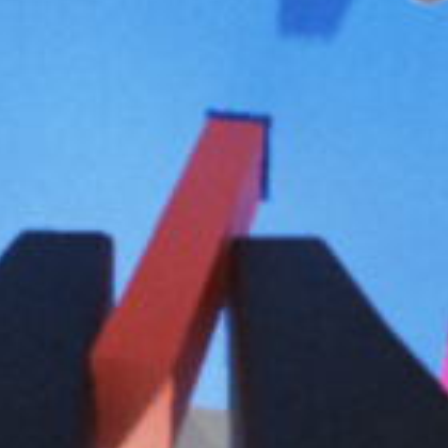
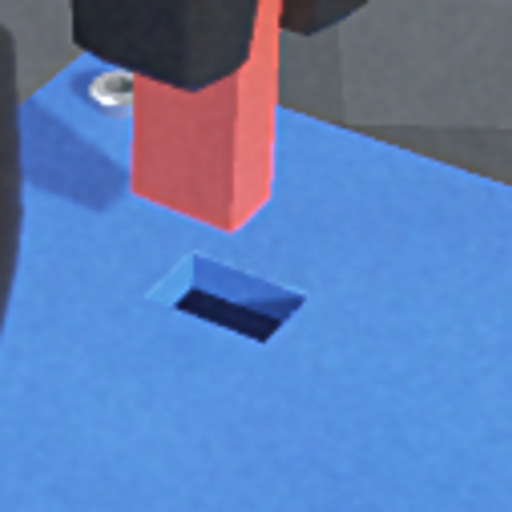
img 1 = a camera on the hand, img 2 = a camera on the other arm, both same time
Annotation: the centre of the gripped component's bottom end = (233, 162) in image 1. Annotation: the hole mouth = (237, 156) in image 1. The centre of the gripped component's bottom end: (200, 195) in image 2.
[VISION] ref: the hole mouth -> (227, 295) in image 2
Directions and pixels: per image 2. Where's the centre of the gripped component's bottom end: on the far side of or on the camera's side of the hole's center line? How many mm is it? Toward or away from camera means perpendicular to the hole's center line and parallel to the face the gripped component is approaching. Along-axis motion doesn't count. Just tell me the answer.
far side, 2 mm
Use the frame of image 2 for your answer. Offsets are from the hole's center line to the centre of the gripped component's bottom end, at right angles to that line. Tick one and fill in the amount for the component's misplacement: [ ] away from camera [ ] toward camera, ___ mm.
Away from camera, 2 mm
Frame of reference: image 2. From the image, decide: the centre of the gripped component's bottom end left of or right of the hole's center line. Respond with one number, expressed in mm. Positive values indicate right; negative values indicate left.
-2
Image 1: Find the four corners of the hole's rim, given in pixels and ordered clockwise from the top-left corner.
(206, 109), (271, 115), (267, 201), (206, 195)
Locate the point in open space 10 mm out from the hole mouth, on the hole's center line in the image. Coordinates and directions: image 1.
(216, 213)
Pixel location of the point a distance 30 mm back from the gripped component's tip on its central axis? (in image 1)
(133, 405)
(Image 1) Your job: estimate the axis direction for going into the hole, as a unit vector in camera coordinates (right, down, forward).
[0.29, -0.42, 0.86]
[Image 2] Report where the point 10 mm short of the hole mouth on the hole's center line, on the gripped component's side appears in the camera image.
(233, 160)
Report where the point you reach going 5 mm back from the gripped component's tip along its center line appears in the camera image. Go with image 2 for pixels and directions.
(203, 127)
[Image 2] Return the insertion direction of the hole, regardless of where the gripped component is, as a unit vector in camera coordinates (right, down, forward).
[-0.03, 0.90, 0.43]
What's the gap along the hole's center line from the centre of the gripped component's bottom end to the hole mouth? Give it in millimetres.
6 mm
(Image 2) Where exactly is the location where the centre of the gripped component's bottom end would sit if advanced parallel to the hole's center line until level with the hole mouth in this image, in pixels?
(197, 276)
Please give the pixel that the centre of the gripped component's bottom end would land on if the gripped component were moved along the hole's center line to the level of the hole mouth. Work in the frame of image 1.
(245, 130)
